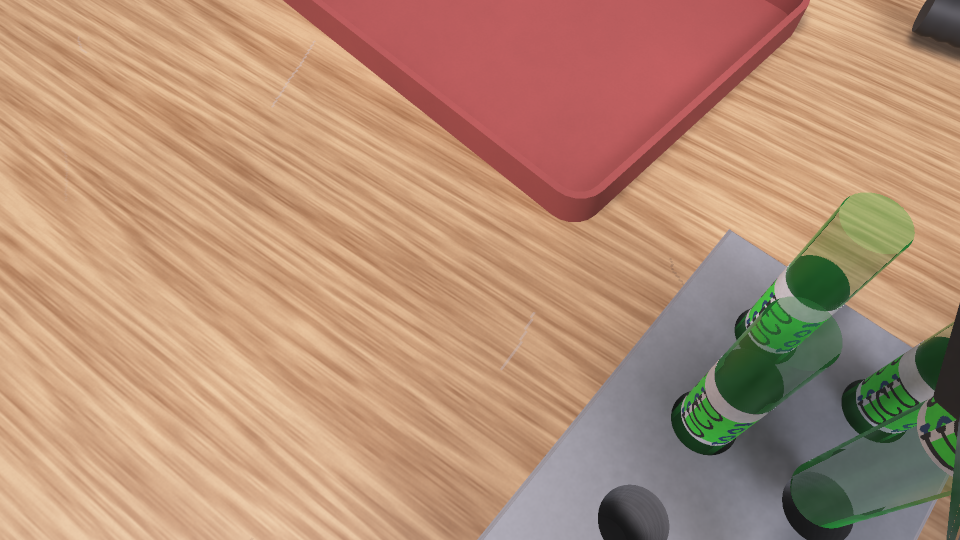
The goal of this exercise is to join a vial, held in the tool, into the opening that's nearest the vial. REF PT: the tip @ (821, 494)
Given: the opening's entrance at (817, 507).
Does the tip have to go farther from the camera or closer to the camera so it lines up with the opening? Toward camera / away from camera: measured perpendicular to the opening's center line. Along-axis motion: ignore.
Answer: Farther
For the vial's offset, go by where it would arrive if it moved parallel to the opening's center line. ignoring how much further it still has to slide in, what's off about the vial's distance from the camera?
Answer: it's too close
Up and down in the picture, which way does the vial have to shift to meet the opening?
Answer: Down
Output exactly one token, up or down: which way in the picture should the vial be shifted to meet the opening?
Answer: down
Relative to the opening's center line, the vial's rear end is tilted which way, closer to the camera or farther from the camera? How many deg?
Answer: 1° closer
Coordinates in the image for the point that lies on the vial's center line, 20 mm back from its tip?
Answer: (876, 472)
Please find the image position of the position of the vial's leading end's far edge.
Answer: (846, 484)
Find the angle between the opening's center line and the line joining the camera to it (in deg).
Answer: 28
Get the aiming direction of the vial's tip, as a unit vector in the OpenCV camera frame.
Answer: [0.00, 0.47, 0.88]
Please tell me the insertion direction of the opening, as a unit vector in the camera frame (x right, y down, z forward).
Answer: [-0.02, 0.49, 0.87]
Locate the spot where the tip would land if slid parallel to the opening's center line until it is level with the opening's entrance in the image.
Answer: (799, 503)
